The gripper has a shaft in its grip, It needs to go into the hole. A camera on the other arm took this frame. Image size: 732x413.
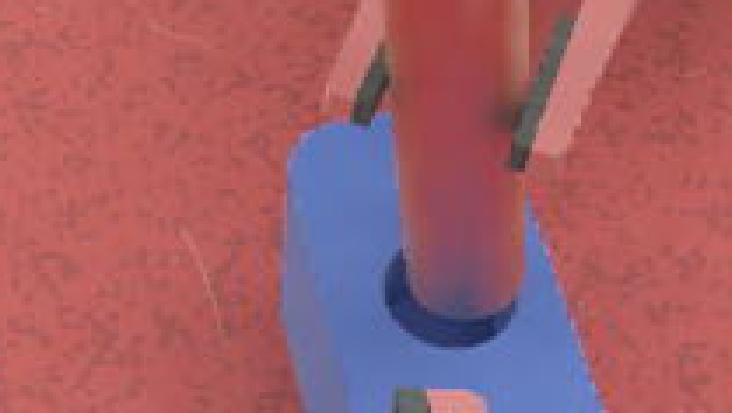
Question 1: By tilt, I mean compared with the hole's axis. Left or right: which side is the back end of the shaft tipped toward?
Left
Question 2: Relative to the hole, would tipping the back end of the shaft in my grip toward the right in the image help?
Yes
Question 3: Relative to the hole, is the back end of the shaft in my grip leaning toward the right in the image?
No
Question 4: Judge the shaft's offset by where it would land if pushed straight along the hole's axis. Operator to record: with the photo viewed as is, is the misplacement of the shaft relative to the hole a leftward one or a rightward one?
Rightward
